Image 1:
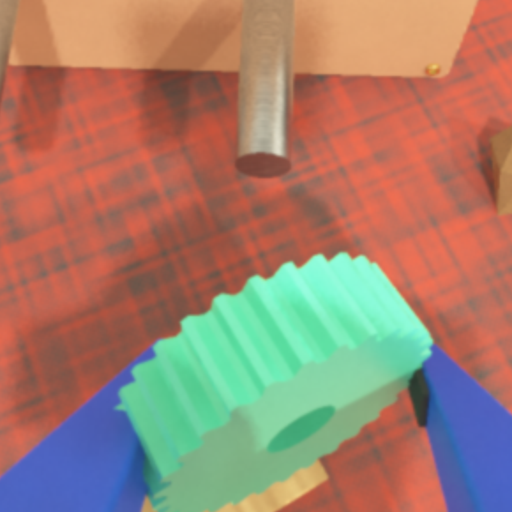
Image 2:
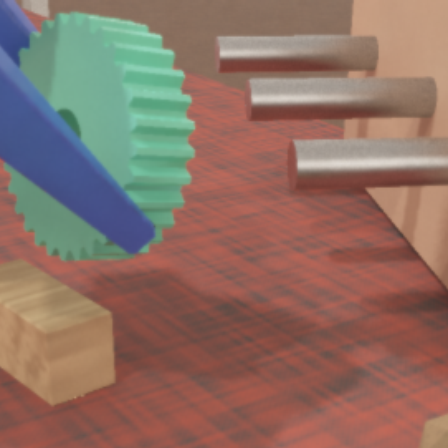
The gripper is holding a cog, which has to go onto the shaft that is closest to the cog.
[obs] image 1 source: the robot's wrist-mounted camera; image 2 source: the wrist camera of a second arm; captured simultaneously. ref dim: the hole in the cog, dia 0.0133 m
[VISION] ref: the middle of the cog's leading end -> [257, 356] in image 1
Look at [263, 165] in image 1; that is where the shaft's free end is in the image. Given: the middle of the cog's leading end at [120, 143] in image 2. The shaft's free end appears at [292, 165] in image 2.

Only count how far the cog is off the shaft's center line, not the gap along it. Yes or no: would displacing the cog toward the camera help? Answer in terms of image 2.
No
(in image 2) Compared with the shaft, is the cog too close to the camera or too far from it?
Too close
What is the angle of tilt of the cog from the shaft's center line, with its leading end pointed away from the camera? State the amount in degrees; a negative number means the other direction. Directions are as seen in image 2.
+34
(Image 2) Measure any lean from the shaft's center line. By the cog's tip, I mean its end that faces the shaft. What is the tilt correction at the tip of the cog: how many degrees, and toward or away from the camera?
34° toward the camera
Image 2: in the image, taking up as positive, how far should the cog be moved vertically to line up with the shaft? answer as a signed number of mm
-6.1 mm
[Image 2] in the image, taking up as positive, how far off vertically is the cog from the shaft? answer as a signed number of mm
+6.1 mm
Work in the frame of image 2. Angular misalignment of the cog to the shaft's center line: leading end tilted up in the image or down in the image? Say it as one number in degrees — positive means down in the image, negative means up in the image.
+3
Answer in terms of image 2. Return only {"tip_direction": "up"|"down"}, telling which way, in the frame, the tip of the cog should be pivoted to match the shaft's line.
{"tip_direction": "up"}
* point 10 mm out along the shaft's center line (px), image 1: [261, 210]
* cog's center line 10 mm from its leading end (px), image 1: [286, 403]
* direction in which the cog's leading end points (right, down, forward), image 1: [-0.51, -0.73, 0.46]
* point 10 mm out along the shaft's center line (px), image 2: [251, 166]
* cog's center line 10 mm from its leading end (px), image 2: [83, 140]
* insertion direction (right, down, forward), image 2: [0.98, -0.07, 0.17]
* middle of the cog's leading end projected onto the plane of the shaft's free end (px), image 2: [293, 138]
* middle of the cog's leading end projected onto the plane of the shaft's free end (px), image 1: [265, 150]
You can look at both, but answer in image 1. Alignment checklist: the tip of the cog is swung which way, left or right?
left
